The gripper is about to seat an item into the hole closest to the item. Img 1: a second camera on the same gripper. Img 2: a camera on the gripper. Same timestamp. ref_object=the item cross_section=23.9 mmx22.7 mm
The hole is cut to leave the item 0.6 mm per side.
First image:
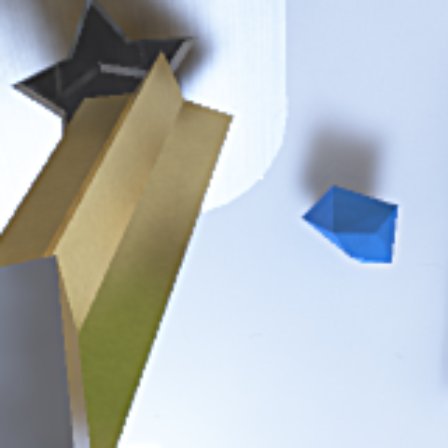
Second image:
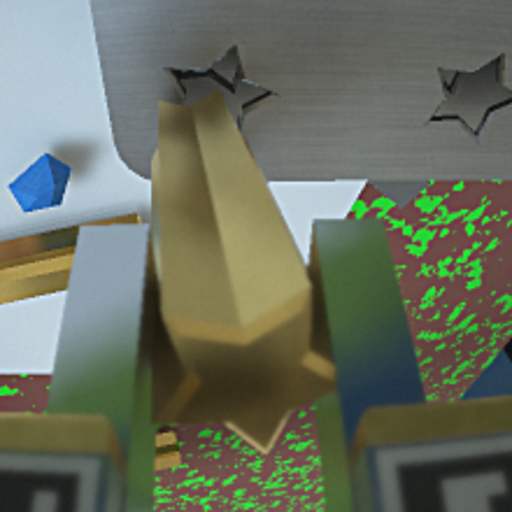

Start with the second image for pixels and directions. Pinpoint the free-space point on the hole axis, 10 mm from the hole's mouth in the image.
(217, 120)
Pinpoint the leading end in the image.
(195, 132)
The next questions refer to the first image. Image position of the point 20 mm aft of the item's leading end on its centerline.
(126, 190)
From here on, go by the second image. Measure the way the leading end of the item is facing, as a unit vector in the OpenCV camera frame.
[-0.12, -0.47, 0.88]
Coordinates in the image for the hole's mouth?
(217, 97)
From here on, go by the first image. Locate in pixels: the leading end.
(157, 126)
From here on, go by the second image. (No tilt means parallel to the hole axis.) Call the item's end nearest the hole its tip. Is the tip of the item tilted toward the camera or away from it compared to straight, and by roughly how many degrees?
Away from the camera, 21°
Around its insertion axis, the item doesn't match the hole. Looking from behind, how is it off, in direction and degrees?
Clockwise by 11°
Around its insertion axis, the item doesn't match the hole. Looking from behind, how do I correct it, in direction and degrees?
Counter-clockwise by 11°
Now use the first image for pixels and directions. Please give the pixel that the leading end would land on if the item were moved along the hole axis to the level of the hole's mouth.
(153, 111)
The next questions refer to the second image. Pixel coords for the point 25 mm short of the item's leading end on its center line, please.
(203, 165)
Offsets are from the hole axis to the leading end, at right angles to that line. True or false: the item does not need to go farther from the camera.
True
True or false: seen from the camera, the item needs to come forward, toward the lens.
True
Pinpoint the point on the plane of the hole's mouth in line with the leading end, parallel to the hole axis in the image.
(196, 121)
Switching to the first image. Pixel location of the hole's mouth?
(106, 90)
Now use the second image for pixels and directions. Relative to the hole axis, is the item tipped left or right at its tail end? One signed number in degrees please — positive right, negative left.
5
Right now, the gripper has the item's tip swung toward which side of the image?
Left
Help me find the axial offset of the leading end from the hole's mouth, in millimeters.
4.9
